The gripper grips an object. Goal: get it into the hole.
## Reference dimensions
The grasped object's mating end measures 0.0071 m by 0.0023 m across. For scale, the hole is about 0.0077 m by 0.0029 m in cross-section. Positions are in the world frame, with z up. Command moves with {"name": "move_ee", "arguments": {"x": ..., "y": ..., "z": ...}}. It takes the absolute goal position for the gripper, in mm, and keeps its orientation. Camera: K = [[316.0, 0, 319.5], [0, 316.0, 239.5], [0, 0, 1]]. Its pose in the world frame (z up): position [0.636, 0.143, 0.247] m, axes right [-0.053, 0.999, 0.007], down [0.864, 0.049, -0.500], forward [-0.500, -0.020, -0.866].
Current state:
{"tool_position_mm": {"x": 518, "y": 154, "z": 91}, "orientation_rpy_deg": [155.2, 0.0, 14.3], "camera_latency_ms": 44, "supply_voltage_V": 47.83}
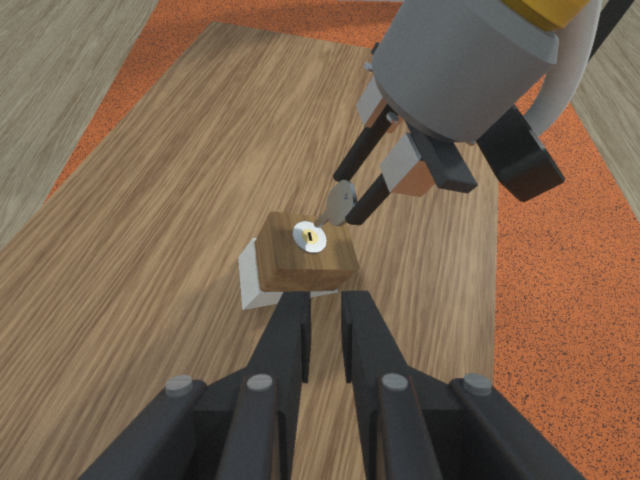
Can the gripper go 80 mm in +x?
{"name": "move_ee", "arguments": {"x": 598, "y": 154, "z": 91}}

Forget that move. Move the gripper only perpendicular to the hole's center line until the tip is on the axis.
{"name": "move_ee", "arguments": {"x": 521, "y": 155, "z": 91}}
